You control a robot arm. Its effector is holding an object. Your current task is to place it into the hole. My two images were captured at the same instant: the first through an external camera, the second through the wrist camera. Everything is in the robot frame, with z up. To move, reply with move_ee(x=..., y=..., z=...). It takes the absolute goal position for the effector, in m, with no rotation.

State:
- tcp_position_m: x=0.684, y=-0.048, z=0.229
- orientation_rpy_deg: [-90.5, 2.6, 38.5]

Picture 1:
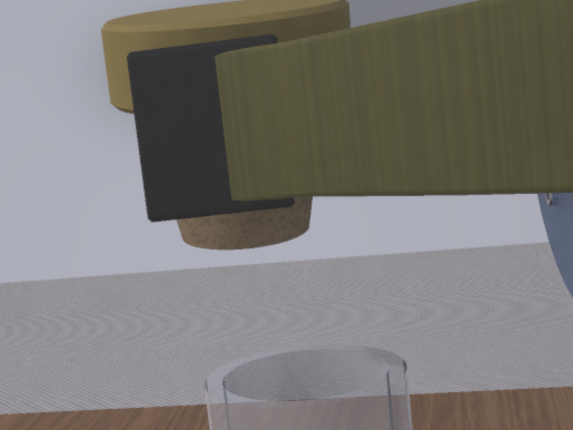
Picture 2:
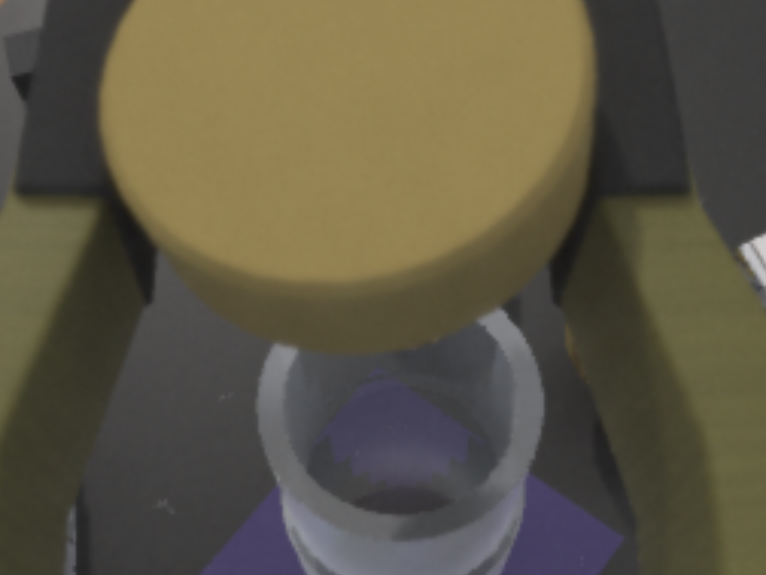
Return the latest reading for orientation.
[-90.5, 2.6, 38.5]

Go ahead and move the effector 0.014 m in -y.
move_ee(x=0.684, y=-0.062, z=0.229)
